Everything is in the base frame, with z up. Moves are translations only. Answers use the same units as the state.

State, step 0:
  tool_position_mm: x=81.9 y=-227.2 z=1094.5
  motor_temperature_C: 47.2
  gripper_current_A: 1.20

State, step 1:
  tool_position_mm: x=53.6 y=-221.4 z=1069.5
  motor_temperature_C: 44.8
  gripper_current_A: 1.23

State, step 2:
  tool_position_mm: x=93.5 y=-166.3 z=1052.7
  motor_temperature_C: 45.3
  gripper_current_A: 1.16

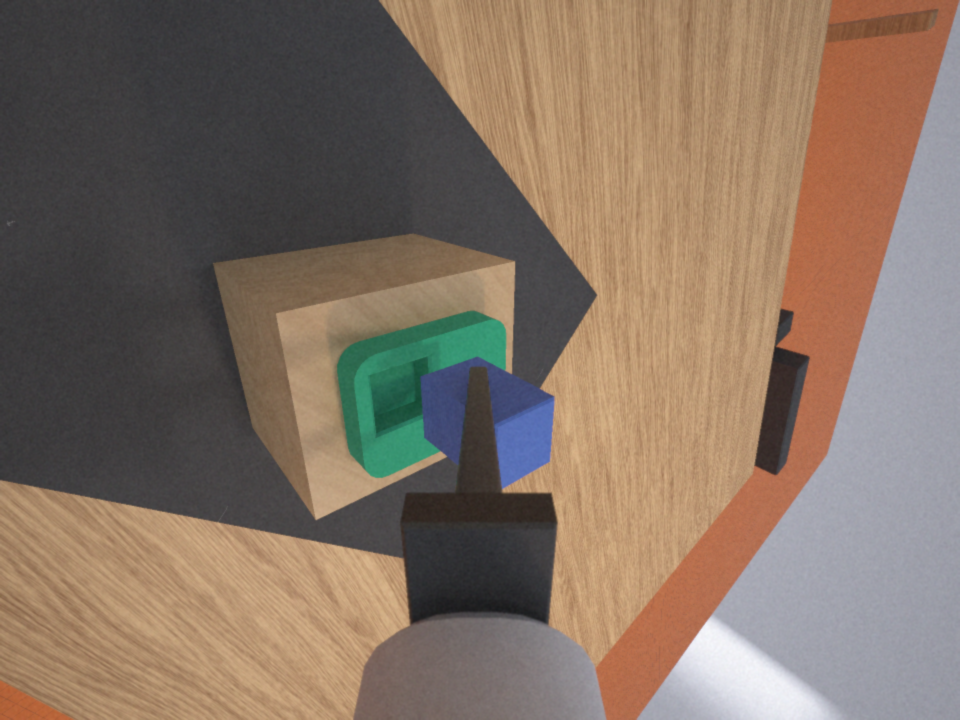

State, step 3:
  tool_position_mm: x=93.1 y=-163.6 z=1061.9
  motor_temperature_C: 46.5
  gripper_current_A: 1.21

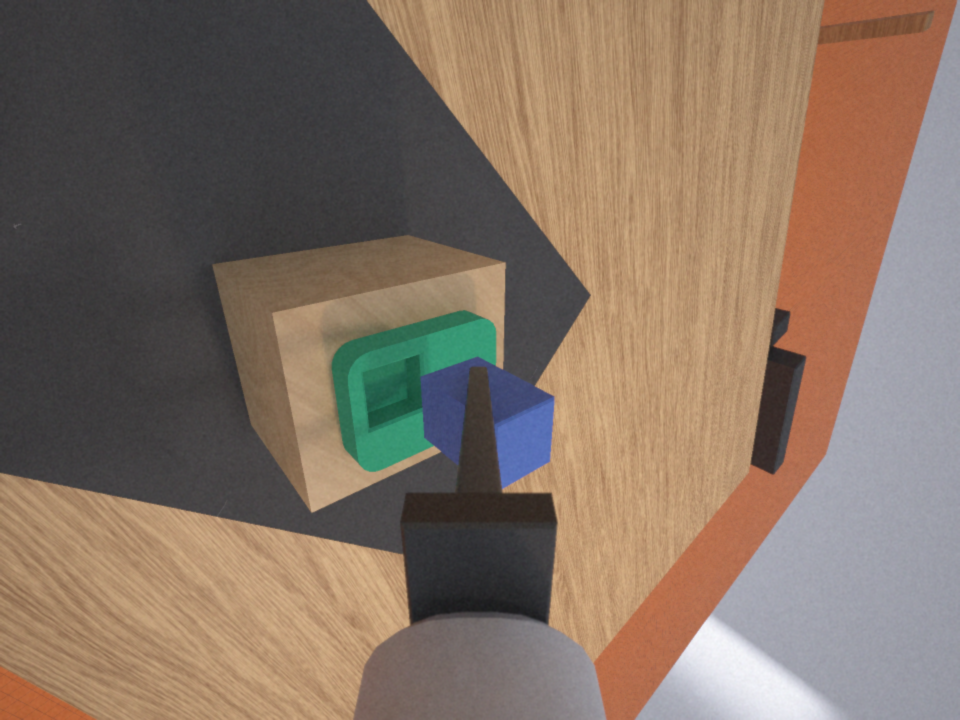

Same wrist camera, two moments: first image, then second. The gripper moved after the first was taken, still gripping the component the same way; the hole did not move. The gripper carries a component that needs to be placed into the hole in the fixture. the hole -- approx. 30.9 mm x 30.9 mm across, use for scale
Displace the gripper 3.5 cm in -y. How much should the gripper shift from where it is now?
x=0.0 y=-35.0 z=0.0
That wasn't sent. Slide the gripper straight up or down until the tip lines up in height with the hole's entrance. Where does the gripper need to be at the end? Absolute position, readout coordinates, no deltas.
x=93.1 y=-163.6 z=1026.2
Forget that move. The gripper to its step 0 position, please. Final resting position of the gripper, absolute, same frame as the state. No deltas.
x=81.9 y=-227.2 z=1094.5
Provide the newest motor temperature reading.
46.5 C
